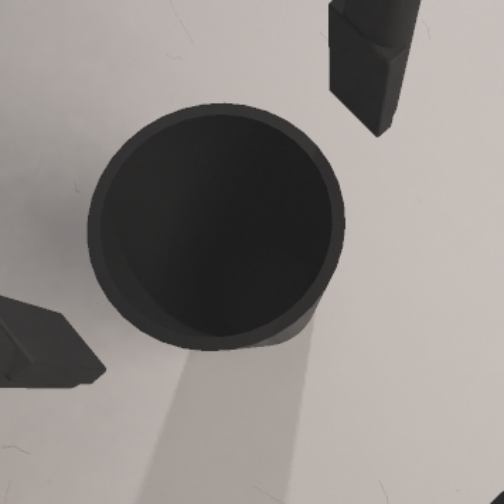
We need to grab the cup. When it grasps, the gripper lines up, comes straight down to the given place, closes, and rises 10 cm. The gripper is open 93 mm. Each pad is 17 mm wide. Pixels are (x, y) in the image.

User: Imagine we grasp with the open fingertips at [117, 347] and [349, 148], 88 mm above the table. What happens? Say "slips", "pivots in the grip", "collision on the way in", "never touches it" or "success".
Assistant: success
